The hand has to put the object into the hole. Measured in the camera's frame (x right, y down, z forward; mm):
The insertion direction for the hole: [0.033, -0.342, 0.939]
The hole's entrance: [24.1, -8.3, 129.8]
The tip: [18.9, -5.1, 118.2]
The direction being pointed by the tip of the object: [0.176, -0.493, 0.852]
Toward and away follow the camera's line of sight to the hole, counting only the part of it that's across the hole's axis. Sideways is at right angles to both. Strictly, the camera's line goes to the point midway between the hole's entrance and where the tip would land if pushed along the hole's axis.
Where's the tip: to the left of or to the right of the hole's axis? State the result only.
left
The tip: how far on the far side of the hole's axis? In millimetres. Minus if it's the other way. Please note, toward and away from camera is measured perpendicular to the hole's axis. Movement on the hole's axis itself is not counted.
-3.0
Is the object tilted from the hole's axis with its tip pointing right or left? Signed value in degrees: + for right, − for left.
12
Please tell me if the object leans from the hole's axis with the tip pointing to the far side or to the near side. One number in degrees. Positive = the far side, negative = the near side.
-5
